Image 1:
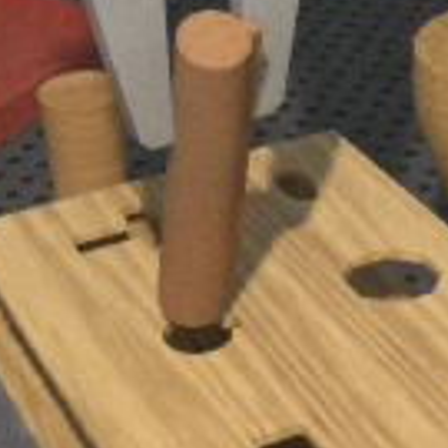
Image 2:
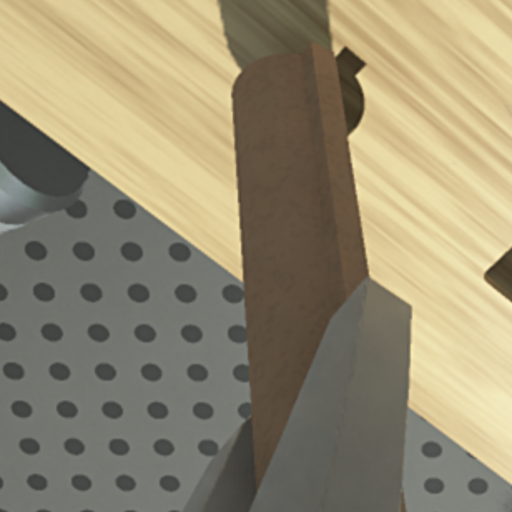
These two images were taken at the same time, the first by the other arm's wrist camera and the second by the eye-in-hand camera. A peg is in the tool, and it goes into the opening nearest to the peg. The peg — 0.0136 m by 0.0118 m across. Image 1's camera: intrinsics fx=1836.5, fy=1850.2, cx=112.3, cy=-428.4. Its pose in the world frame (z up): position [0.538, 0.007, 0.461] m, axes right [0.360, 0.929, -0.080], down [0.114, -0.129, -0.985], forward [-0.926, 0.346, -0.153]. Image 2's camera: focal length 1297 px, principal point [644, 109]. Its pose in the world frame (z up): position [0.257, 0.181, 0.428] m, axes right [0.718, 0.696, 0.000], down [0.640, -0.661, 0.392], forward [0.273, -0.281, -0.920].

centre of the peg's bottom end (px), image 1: [191, 298]
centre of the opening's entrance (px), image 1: [197, 333]
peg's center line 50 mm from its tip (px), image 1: [208, 96]
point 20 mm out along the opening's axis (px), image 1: [188, 222]
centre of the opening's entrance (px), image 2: [314, 99]
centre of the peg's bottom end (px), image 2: [284, 89]
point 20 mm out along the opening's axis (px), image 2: [269, 173]
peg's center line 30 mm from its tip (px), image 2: [306, 286]
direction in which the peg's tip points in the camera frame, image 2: [-0.27, -0.66, 0.71]
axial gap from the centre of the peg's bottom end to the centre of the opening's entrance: 4.2 mm
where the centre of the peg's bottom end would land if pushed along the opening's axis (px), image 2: [293, 75]
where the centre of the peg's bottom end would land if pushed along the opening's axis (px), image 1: [192, 321]
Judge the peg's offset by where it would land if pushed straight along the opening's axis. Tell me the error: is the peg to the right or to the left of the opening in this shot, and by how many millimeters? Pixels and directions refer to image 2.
To the left, 2.1 millimeters
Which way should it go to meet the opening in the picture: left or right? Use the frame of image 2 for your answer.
Right
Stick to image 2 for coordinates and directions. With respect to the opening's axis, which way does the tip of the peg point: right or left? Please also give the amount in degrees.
left, 15°
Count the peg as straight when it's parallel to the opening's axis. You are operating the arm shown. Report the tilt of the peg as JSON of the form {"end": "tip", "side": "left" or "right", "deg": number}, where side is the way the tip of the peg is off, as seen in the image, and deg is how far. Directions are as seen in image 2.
{"end": "tip", "side": "left", "deg": 15}
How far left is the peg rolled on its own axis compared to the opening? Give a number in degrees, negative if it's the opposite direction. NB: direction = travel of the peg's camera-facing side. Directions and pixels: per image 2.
5
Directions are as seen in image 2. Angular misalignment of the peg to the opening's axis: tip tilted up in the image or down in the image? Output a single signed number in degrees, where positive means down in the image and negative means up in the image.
-19
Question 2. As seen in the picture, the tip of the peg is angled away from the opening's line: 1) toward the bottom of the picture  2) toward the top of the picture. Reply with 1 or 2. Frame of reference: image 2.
2
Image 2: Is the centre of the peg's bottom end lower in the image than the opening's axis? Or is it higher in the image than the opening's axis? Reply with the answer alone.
higher
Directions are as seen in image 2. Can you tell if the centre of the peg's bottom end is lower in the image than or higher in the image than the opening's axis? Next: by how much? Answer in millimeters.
higher, 3.0 mm
